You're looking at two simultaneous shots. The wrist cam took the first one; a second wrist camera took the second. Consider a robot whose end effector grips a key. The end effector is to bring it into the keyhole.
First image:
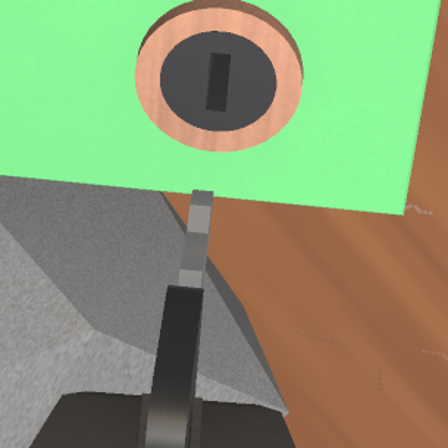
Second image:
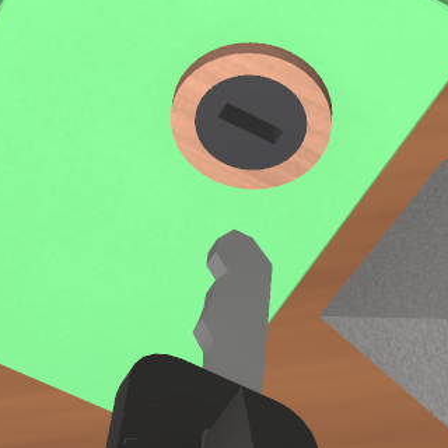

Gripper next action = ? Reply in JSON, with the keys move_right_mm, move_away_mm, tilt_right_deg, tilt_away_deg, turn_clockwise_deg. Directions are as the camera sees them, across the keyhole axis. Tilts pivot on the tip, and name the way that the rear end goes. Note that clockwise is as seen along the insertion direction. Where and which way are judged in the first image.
{"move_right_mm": 0.0, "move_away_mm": 0.0, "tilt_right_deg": 0, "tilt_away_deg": 0, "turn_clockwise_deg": 0}
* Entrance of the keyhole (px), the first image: (218, 82)
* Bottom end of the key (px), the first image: (202, 199)
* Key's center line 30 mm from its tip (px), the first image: (175, 393)
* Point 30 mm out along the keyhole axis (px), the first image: (197, 237)
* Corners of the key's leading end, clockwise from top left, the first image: (193, 189), (213, 191), (212, 209), (191, 207)
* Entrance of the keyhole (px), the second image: (250, 123)
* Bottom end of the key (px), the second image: (238, 240)
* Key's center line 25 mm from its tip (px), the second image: (221, 397)
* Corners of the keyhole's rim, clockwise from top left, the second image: (226, 102), (283, 130), (274, 144), (217, 116)
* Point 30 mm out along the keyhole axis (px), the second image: (234, 278)
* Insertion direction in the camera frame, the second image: [0.06, -0.61, 0.79]
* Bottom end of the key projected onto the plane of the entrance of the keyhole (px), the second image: (250, 123)
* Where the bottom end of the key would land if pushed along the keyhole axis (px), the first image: (218, 82)
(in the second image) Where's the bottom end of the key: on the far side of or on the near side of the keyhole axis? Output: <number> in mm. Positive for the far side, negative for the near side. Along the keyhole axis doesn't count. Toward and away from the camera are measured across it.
0.0
